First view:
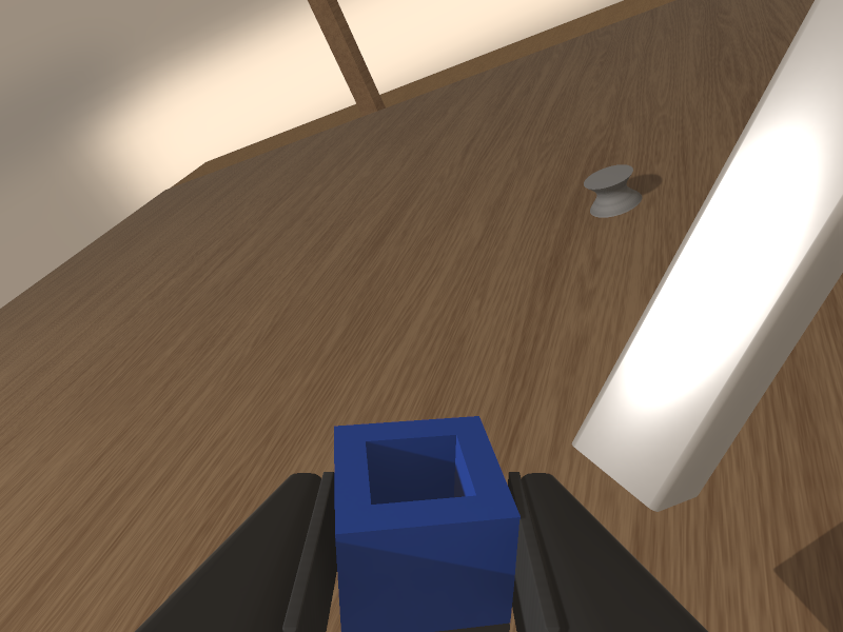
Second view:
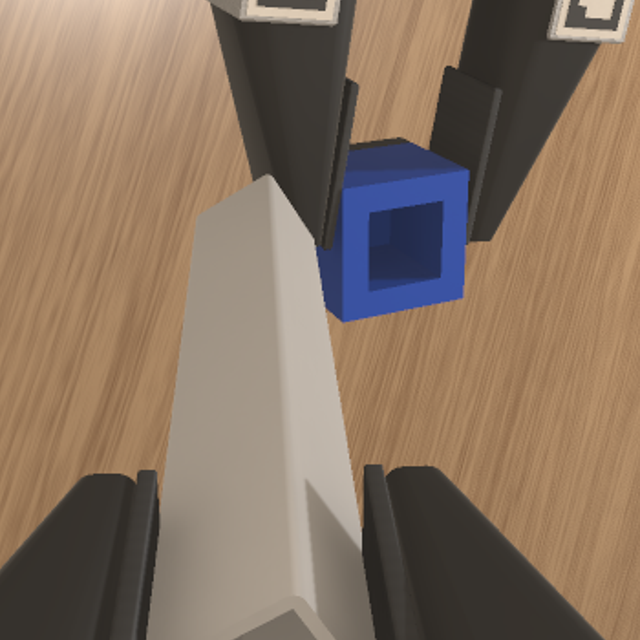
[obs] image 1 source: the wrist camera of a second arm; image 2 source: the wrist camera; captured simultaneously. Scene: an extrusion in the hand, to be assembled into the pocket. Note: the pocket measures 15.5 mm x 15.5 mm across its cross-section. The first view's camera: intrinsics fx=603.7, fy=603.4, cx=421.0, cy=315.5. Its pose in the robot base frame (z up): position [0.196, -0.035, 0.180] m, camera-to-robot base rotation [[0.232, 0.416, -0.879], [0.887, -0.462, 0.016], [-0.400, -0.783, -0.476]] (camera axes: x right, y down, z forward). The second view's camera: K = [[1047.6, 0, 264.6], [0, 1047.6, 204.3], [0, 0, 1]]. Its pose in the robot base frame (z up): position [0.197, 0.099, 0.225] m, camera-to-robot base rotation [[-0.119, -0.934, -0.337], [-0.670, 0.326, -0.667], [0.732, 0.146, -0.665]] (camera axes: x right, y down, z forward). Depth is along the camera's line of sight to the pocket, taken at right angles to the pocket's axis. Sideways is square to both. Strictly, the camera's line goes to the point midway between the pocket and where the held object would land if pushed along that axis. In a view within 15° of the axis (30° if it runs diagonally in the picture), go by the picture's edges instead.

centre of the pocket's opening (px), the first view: (417, 466)
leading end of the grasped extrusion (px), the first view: (634, 469)
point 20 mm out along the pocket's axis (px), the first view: (418, 353)
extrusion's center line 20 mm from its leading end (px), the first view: (704, 353)
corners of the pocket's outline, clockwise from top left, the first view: (365, 441), (456, 434), (476, 495), (371, 504)
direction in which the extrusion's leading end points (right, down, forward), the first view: [-0.37, 0.88, 0.31]
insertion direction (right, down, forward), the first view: [-0.01, 0.92, 0.40]
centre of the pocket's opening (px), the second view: (405, 246)
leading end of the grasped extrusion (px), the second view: (255, 230)
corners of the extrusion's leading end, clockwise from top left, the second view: (193, 217), (269, 172), (316, 243), (241, 286)
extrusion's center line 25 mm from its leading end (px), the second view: (256, 293)
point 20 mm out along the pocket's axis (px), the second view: (465, 285)
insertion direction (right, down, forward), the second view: [-0.38, -0.29, 0.88]
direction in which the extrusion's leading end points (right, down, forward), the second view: [-0.02, -0.34, 0.94]
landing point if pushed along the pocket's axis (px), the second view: (247, 223)
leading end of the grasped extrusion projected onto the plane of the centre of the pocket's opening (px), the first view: (631, 489)

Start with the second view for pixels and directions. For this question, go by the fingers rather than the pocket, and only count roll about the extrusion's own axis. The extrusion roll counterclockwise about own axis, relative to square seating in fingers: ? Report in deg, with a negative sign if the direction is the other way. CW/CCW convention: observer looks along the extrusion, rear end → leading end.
31

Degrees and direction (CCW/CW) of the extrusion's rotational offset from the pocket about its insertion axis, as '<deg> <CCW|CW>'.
31 CCW

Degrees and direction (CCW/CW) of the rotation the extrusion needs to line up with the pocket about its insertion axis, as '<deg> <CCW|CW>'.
31 CW

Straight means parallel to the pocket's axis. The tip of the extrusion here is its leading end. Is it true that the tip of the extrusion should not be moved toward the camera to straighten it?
No

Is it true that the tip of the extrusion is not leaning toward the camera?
Yes

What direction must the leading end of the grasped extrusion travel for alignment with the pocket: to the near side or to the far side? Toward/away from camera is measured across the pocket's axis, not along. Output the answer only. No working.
far side

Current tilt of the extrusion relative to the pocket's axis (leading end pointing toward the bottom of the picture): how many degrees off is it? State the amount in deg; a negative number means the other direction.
-15

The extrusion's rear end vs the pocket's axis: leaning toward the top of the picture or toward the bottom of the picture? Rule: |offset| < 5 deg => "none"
down
